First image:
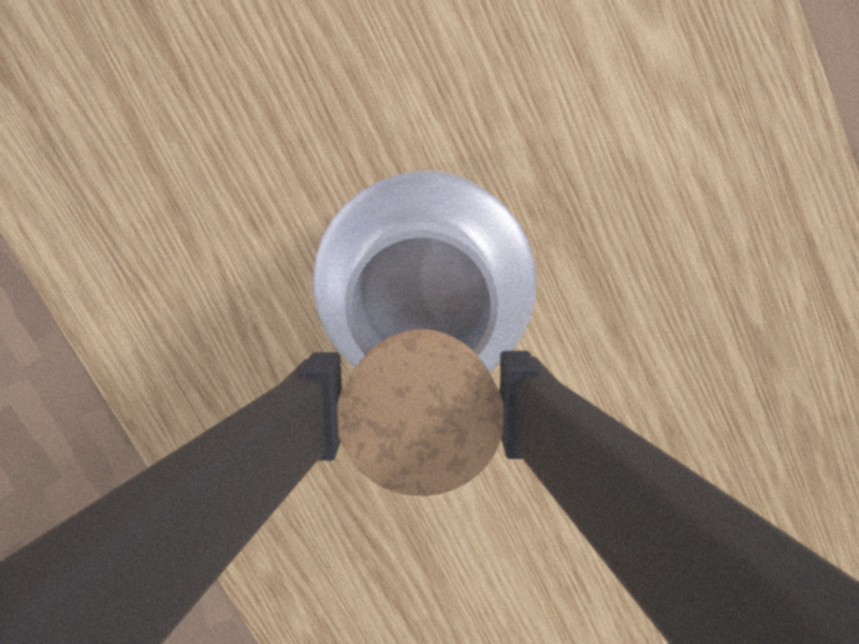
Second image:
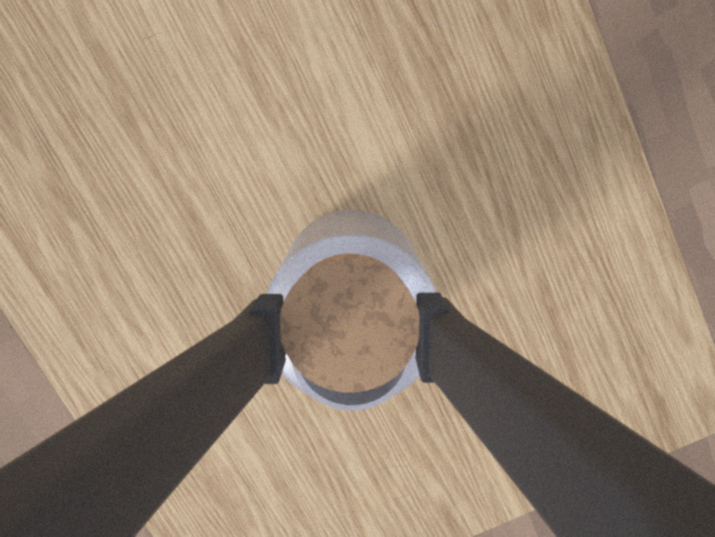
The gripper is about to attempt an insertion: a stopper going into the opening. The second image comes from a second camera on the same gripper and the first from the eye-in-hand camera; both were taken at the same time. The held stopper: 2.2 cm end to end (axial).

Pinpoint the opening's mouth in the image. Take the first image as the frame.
[421, 307]
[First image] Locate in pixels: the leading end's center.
[421, 386]
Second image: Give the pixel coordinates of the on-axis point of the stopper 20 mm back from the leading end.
[349, 324]
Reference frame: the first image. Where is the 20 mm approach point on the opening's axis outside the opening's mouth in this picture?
[418, 326]
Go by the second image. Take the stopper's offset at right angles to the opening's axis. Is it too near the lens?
Yes
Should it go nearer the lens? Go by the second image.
No
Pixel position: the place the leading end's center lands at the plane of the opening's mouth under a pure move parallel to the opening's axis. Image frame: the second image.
[350, 296]
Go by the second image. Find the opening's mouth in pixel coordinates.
[351, 354]
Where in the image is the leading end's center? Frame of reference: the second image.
[350, 302]
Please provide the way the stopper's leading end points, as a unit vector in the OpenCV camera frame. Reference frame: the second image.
[0.00, -0.23, 0.97]
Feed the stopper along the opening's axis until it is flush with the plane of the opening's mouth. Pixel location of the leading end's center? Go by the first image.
[422, 378]
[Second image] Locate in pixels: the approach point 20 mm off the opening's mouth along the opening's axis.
[352, 382]
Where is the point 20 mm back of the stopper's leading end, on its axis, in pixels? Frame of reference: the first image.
[420, 416]
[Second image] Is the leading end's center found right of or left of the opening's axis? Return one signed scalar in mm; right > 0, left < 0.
-0.3
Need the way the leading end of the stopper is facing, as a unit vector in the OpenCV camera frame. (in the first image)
[0.00, -0.23, 0.97]
